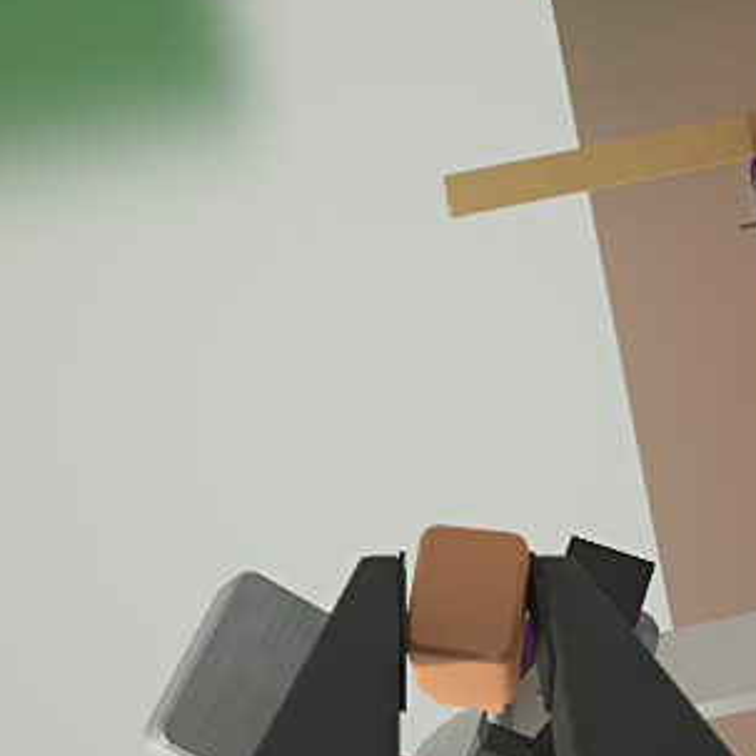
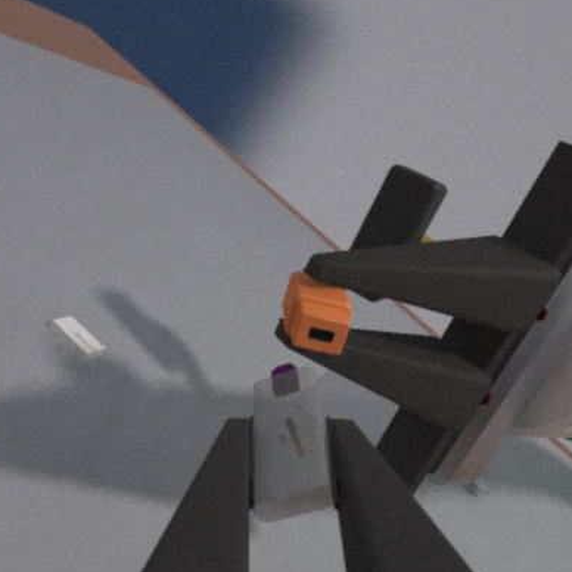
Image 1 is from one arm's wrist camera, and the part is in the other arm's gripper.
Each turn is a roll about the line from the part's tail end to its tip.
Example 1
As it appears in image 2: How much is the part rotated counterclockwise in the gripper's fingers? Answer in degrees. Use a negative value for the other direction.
20.2
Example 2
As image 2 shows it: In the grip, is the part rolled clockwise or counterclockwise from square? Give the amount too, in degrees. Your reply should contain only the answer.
20.2° counterclockwise
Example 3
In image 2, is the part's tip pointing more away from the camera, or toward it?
Away
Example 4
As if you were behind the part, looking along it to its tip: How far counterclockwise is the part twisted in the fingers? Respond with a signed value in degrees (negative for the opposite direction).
20.2
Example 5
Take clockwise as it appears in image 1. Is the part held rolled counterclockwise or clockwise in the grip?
Clockwise
